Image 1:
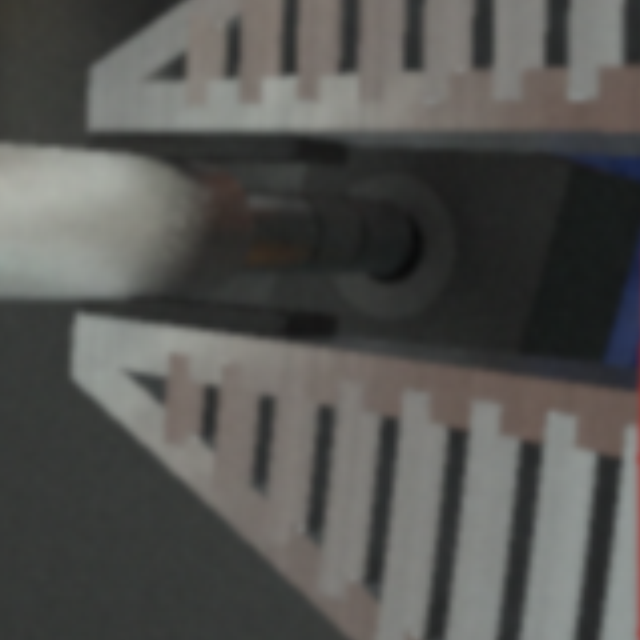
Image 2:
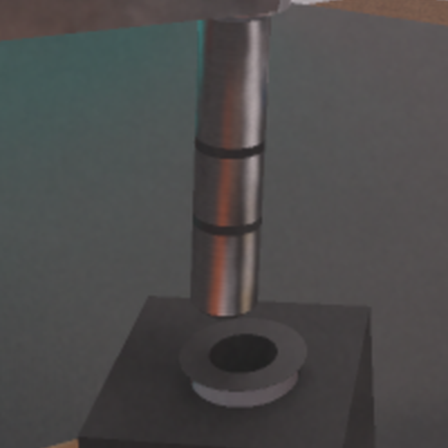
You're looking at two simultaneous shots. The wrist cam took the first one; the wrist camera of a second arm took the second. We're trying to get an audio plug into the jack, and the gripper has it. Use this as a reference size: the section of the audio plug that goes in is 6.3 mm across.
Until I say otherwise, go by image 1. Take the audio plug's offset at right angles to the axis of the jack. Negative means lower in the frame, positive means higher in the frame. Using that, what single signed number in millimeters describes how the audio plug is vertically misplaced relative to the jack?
+0.8 mm

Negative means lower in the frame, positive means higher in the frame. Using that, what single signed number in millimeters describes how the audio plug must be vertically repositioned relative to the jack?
-0.8 mm

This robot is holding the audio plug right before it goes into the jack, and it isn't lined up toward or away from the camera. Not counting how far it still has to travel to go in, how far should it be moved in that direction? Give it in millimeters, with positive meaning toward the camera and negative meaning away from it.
-1.5 mm

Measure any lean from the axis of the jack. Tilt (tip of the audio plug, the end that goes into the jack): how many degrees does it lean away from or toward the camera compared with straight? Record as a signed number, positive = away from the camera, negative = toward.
-6°

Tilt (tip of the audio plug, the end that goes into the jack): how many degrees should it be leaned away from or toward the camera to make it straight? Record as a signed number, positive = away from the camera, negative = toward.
6°
